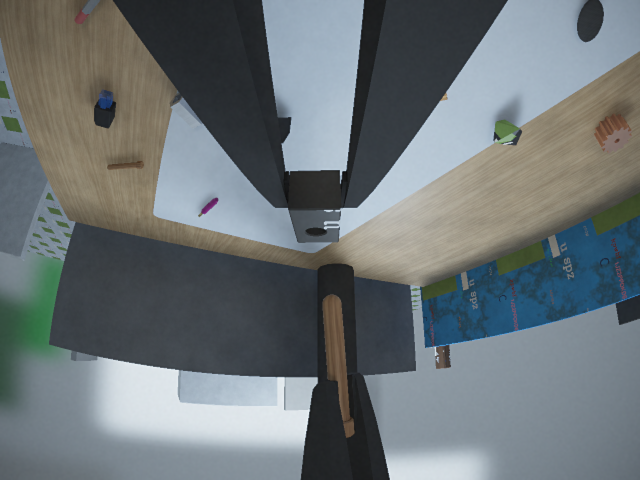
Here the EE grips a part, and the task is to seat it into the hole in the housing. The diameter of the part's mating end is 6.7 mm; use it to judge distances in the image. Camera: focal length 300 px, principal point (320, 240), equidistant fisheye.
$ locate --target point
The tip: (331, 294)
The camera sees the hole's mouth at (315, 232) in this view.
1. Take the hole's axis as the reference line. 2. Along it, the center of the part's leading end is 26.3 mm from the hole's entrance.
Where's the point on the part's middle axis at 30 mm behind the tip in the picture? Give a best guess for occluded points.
(337, 378)
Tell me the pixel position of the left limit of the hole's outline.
(305, 232)
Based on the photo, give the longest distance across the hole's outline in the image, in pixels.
20 px
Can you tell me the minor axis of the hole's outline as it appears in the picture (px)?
8 px
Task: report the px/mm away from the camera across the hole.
1.0
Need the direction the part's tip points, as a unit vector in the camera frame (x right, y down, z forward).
[-0.07, -0.96, 0.28]
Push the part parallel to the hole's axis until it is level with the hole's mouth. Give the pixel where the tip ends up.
(330, 226)
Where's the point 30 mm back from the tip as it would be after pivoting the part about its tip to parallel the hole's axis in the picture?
(331, 379)
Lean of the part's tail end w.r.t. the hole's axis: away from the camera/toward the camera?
away
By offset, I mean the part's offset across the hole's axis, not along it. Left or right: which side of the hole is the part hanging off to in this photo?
right
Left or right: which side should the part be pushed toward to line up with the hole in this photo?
left
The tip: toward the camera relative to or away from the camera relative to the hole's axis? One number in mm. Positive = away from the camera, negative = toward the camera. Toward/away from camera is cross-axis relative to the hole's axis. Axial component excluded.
-5.5
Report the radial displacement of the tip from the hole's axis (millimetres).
7.9 mm
